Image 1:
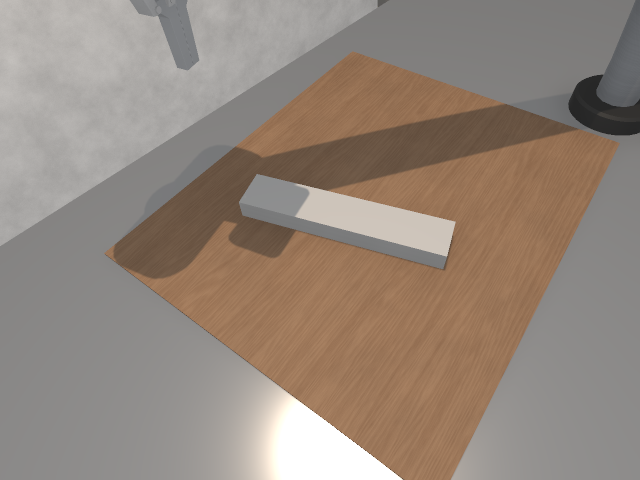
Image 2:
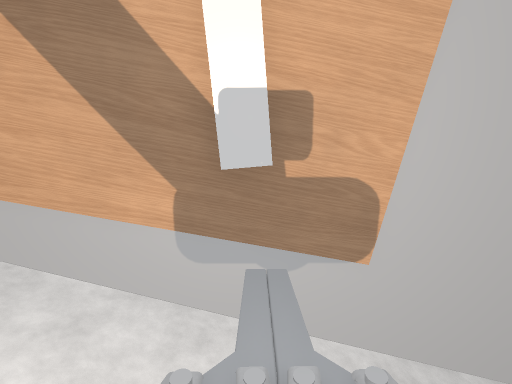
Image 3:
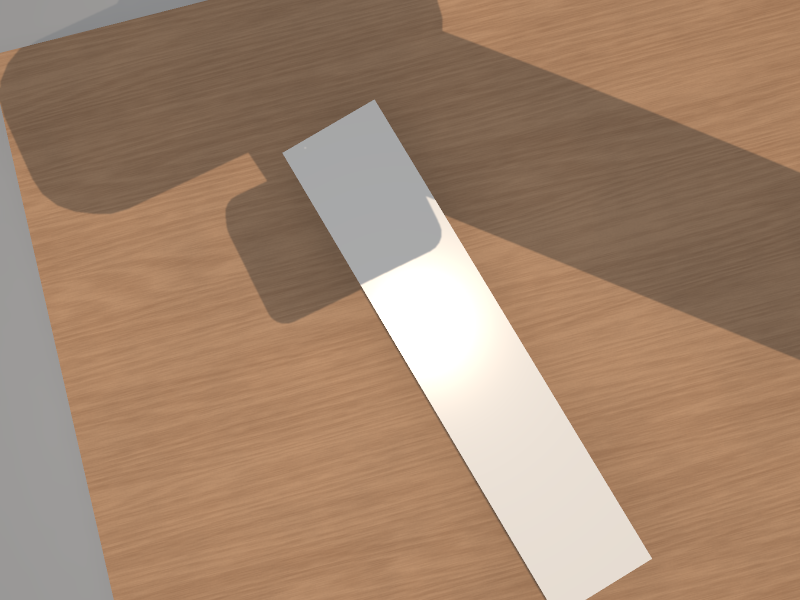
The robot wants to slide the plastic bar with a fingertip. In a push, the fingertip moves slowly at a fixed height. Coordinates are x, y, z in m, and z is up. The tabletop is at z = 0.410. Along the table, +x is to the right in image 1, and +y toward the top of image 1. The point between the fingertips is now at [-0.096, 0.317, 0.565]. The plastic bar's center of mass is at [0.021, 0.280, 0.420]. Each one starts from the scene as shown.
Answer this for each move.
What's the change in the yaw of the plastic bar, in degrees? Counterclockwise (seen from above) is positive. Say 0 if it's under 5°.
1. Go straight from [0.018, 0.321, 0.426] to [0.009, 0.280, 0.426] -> 15
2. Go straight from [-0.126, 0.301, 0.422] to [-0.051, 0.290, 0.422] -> 0
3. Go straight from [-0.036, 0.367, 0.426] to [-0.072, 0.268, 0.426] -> 30
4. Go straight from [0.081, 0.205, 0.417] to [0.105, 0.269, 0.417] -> 20
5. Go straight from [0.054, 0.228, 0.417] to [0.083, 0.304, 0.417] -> 35
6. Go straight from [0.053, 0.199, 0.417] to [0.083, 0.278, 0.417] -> 23
